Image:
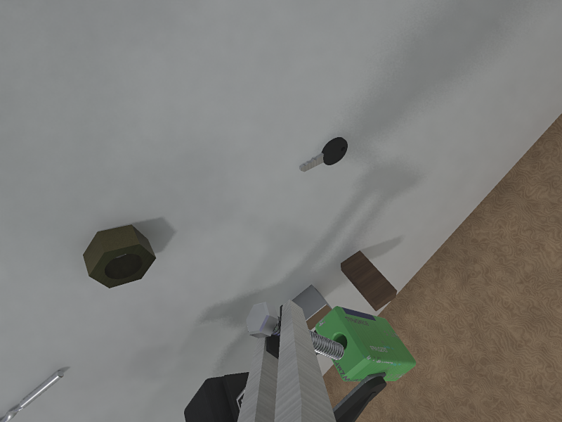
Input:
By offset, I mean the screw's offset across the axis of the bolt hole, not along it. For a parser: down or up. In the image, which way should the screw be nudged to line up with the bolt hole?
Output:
up

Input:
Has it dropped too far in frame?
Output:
Yes

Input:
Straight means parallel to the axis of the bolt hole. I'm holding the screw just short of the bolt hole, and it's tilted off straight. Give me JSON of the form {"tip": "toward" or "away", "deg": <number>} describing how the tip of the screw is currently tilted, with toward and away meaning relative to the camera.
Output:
{"tip": "toward", "deg": 6}

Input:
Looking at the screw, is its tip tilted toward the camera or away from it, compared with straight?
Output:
toward

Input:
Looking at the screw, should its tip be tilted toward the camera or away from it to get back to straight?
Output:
away

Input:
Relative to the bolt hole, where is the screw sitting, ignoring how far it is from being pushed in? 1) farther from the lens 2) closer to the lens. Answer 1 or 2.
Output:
2

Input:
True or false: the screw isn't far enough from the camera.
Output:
True

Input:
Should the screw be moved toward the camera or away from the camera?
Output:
away from the camera

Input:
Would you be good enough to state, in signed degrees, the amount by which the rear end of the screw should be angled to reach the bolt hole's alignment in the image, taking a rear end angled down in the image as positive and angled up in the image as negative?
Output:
+10°

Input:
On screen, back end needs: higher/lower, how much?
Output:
Lower, 10°
